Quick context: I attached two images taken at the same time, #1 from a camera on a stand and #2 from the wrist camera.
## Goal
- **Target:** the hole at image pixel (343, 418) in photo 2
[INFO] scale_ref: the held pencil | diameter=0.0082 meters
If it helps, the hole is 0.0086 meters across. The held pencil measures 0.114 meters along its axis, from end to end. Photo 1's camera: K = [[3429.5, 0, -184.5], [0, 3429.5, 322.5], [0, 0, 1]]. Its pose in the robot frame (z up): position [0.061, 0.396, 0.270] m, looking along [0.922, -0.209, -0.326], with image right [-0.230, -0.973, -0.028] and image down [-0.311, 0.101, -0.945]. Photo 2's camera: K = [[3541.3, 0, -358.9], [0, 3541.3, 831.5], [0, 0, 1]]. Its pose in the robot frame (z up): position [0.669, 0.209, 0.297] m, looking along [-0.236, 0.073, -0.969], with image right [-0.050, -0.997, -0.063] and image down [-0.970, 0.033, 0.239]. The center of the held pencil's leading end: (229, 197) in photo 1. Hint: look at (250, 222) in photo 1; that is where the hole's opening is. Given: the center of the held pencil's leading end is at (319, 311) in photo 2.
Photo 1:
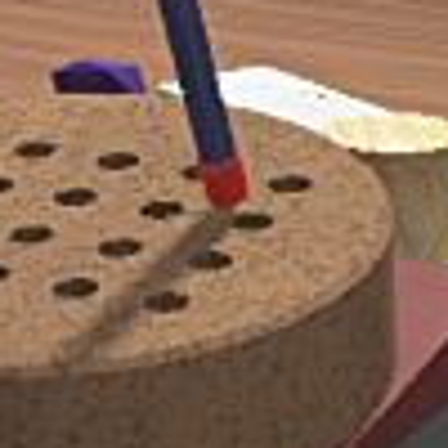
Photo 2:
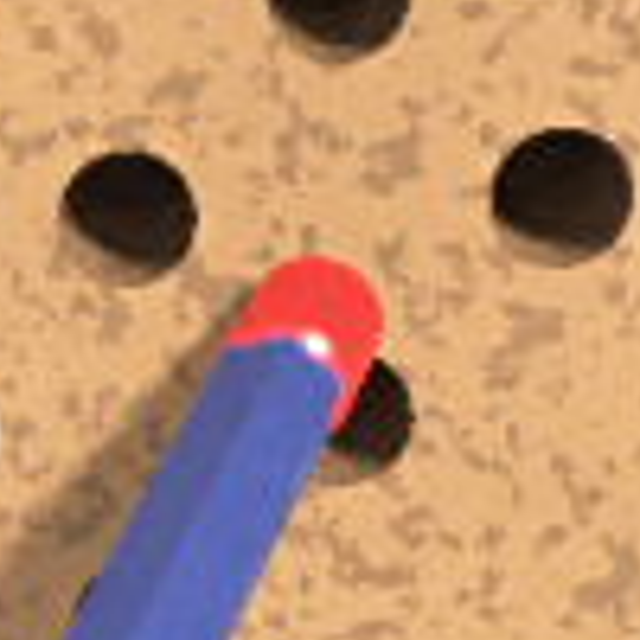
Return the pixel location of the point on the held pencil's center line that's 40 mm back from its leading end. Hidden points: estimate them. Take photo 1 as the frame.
(187, 35)
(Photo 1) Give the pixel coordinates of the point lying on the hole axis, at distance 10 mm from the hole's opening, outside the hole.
(248, 173)
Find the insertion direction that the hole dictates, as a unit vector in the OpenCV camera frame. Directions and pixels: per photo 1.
[0.09, 0.90, 0.43]
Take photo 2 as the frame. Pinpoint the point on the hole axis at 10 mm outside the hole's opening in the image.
(349, 455)
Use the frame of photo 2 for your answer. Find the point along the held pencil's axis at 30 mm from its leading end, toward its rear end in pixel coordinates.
(198, 545)
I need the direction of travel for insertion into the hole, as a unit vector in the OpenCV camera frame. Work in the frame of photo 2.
[0.15, -0.33, 0.93]
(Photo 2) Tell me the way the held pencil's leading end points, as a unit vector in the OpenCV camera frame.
[0.37, -0.53, 0.76]
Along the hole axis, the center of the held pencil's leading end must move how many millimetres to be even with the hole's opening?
2.5 mm
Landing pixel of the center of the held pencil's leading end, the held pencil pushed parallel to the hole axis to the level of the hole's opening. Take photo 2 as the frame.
(318, 303)
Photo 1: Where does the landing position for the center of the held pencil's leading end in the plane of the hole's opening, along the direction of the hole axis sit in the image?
(229, 209)
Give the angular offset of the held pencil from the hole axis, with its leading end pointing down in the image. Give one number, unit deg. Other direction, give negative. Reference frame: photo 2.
-14
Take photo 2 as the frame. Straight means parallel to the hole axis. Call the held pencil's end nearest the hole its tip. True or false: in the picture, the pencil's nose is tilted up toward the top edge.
True
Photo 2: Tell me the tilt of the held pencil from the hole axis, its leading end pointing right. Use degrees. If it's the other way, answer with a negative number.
+13
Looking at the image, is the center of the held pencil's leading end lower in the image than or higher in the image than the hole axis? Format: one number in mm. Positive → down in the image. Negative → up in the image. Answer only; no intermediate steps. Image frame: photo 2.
-7.1
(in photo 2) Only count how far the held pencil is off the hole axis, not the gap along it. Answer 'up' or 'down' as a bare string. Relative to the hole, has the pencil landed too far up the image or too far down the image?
up
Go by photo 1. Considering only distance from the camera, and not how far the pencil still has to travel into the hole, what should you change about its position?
Move it closer to the camera
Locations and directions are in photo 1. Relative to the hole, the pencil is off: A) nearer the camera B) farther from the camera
B
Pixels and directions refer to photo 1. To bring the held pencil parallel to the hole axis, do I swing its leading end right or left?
Left
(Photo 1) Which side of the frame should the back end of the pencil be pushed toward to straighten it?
Right
